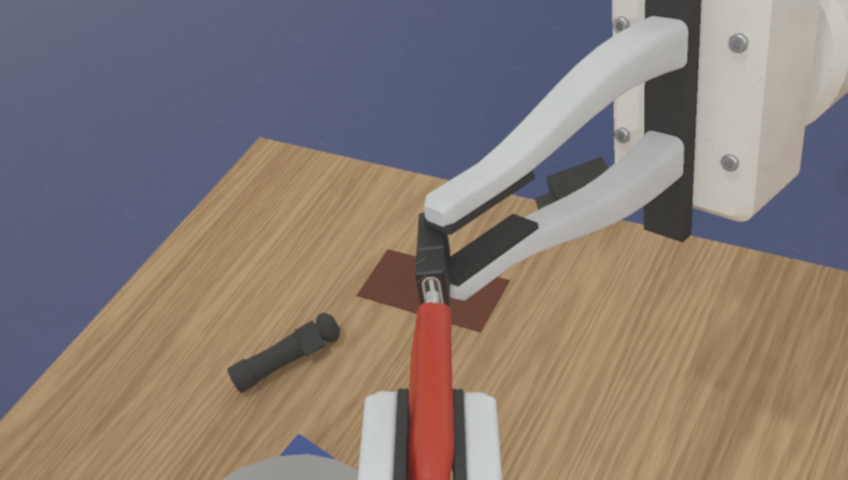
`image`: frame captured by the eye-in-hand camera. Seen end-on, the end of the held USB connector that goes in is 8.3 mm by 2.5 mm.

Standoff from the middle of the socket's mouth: 9 mm
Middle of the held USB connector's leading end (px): [430, 306]
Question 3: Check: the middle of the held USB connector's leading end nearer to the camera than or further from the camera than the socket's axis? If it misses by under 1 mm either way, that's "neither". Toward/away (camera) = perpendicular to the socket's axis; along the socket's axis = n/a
Nearer
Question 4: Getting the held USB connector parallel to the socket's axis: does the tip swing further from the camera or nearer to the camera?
Further
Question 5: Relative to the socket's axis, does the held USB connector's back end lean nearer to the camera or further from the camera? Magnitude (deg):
3 degrees further
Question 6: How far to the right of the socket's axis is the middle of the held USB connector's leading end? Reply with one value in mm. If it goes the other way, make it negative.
0
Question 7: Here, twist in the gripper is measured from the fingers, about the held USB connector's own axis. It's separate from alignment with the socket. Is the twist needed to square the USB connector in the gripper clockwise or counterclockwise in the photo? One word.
counterclockwise
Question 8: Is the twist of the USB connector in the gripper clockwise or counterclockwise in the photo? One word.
clockwise
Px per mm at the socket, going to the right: 5.0
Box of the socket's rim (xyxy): [424, 278, 441, 312]
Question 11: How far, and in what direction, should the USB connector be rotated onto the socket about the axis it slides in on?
15 degrees counterclockwise
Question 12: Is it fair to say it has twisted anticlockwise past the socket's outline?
No
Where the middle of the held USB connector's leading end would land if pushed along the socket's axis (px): [431, 277]
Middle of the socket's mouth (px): [433, 295]
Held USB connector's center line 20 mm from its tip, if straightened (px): [428, 380]
